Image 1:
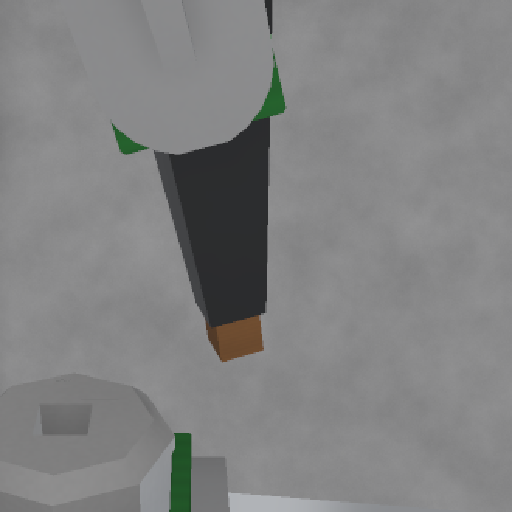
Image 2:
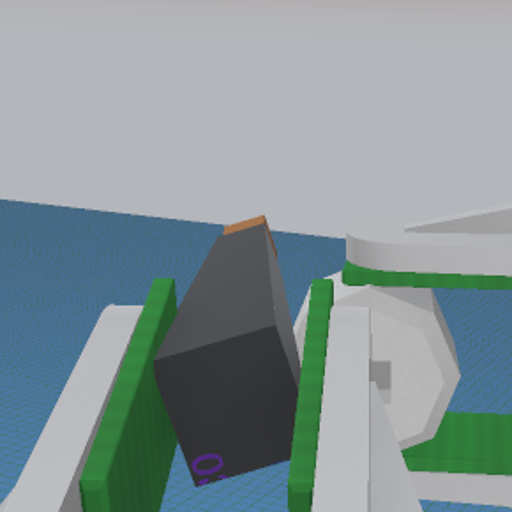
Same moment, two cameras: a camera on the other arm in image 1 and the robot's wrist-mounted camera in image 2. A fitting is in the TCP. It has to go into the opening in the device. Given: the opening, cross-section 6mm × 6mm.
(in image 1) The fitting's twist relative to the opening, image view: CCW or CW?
CCW
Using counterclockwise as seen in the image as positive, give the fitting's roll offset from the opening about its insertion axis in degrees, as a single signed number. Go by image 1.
16
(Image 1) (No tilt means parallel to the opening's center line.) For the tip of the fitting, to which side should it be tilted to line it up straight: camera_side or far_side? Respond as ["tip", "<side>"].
["tip", "camera_side"]
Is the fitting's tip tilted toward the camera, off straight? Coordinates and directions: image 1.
No.
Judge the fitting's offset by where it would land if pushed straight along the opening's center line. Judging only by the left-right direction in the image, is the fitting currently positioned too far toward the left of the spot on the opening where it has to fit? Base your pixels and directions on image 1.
No
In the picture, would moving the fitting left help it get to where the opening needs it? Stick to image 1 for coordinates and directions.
Yes
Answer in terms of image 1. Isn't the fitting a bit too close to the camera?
No
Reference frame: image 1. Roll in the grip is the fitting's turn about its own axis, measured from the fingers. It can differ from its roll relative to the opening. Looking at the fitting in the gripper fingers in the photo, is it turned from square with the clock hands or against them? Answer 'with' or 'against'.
against
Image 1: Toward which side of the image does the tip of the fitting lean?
Right
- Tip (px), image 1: [235, 345]
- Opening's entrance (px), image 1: [63, 419]
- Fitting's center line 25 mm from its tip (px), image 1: [210, 158]
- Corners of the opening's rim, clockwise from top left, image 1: [39, 404], [92, 404], [87, 435], [32, 435]
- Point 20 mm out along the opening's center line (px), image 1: [50, 254]
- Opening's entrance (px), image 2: [368, 382]
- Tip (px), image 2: [250, 238]
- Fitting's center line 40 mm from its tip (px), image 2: [236, 388]
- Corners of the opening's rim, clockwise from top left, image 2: [345, 360], [391, 360], [391, 404], [346, 404]
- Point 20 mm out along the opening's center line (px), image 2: [366, 445]
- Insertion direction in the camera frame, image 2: [0.04, -0.12, 0.99]
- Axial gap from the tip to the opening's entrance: 0.6 mm
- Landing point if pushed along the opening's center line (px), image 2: [251, 237]
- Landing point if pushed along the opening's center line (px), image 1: [235, 349]
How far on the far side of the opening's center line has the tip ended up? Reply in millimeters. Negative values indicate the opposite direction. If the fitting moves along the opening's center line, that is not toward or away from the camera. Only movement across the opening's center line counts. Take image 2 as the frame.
-15.9
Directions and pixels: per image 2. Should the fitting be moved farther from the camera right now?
Yes
